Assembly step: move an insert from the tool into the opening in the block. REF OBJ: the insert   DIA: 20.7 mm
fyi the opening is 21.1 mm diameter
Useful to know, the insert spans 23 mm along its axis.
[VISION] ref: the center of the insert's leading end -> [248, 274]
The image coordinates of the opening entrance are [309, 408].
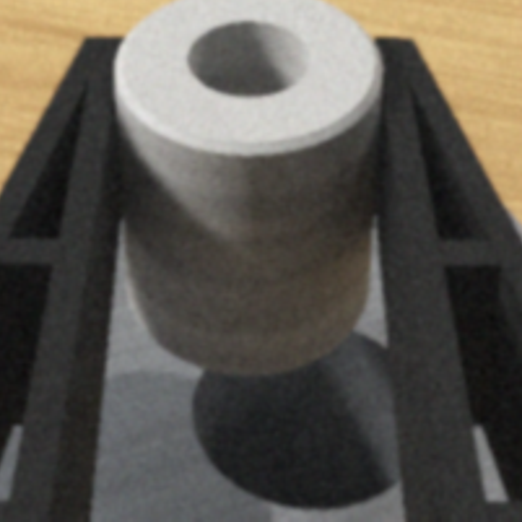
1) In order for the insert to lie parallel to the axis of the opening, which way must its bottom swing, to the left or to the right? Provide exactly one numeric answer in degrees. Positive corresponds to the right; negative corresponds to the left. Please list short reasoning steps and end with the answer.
Bottom at [248, 274]
20 mm back along its center line: [248, 87]
If it were straight, that would be at [252, 76]
The difference has a component of 2.7 px to the left
At about 12.71 px/mm, that's 2.7 / 12.71 = 0.2 mm
Its tail end leans asin(0.2 / 20) = 1° that way, so its bottom points to the right
=> -1

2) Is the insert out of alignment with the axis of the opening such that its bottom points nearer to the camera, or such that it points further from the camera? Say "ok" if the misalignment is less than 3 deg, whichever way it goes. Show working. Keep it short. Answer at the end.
If it were straight, the insert would be seen about 48° from end-on
It's seen about 44° from end-on
Its tail end leans 48 - 44 = 4° nearer to the camera, so its bottom points further from the camera
=> Further

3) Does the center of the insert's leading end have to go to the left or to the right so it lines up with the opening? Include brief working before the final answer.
Bottom at [248, 274], opening at [309, 408]
Gap along the axis ≈ 14.8 mm
Pushed straight in, it lands at [245, 405]
Its miss has a component of 64.3 px to the left
Scale that way ≈ 11.22 px/mm
Offset = 64.3 / 11.22 = 5.7 mm
=> Right

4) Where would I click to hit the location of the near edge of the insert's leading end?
[242, 374]

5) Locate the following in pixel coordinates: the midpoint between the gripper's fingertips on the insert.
[248, 92]

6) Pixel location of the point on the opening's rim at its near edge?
[309, 510]

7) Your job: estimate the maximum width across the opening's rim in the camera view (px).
237

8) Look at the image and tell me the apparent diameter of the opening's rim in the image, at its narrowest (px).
186
